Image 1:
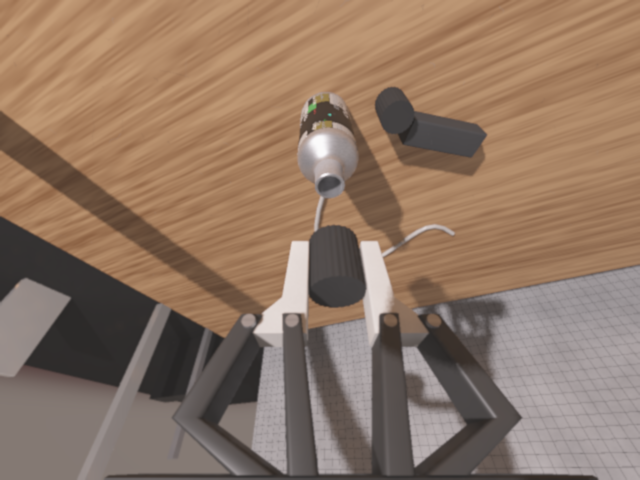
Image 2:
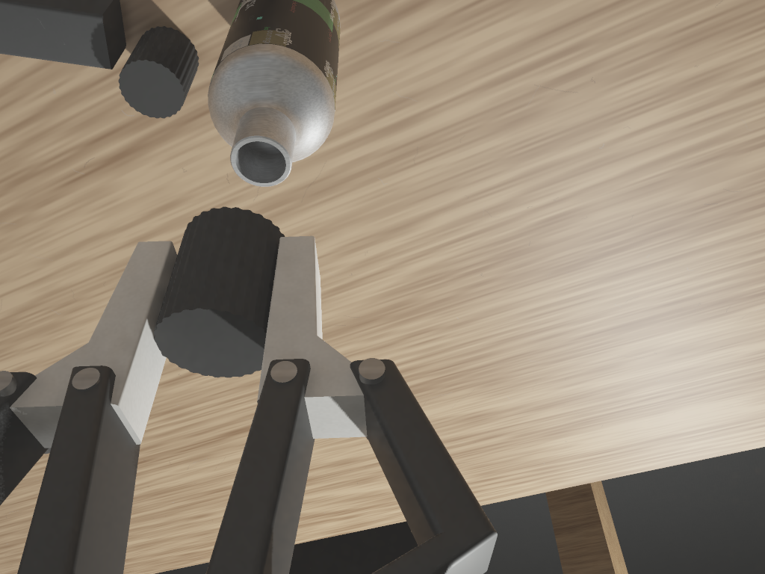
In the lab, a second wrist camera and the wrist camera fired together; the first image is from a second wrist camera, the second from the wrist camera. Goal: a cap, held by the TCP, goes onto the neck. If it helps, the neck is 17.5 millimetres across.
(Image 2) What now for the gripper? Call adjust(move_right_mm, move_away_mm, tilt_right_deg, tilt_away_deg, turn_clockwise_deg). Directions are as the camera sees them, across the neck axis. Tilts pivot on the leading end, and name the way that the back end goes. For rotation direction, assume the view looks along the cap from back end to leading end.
adjust(1.6, 4.2, 0, -2, 0)
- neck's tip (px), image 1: x=329, y=186
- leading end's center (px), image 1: x=333, y=242
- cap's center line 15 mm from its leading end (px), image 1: x=335, y=266
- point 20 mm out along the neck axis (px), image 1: x=331, y=209
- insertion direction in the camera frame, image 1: [-0.01, -0.74, 0.67]
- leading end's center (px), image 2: x=236, y=245
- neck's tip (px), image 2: x=260, y=162
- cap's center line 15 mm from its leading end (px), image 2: x=226, y=294
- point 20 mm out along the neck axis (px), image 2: x=251, y=207
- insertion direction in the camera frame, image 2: [-0.02, -0.73, 0.69]
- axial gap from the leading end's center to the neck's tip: 3.97 cm
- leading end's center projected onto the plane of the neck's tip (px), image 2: x=257, y=149
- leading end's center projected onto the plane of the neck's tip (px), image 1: x=329, y=193
